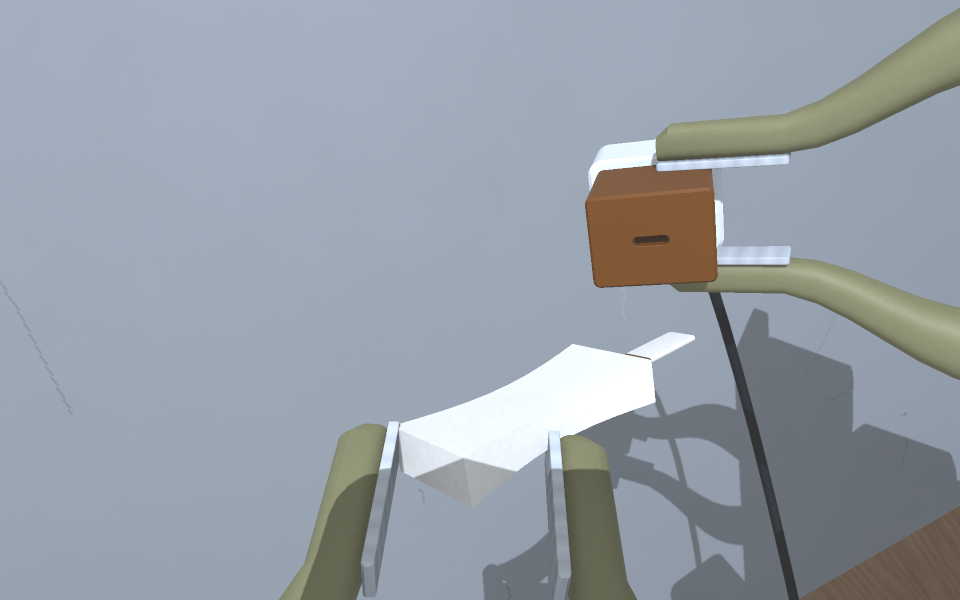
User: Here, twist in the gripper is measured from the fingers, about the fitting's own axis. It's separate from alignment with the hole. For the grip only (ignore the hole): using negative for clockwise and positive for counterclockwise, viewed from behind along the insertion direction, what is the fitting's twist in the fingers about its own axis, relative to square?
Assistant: 18°
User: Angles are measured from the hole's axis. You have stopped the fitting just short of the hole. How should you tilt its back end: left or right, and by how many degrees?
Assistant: Right, 35°
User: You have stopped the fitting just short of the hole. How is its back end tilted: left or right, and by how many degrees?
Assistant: Left, 35°
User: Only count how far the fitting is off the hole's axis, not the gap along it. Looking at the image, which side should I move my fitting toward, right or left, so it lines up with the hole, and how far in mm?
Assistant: Left, 5.2 mm
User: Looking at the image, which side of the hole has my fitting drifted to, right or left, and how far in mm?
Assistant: Right, 5.2 mm
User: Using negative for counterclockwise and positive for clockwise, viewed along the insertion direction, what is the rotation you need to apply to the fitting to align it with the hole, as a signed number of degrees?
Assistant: +4°
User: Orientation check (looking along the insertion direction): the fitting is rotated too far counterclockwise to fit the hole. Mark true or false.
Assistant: True
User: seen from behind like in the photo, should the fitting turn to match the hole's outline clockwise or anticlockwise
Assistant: clockwise
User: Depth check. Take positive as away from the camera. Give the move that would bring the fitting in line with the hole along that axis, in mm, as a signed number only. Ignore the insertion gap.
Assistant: -11.9
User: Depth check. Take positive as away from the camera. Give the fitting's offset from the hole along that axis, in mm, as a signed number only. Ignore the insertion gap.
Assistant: +11.9
